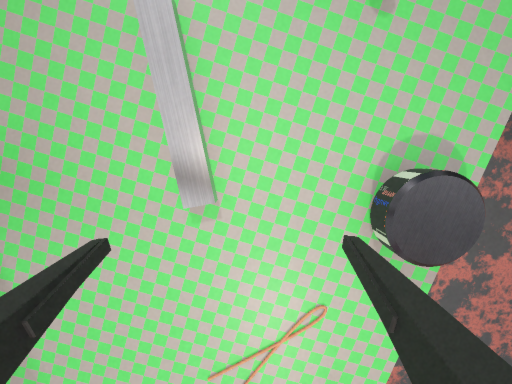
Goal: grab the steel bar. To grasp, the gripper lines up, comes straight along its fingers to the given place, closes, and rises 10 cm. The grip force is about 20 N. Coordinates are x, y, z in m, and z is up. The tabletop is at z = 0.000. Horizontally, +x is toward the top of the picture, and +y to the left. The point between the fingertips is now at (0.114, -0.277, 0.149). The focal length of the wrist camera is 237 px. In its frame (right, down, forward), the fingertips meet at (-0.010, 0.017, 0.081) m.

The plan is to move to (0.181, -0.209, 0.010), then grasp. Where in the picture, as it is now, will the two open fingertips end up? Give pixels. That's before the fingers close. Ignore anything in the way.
(120, 111) and (211, 110)

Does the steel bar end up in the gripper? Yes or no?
Yes

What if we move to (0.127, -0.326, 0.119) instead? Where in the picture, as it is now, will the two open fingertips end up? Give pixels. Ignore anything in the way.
(254, 192) and (426, 190)

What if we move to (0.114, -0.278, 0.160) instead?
(89, 258) and (359, 255)
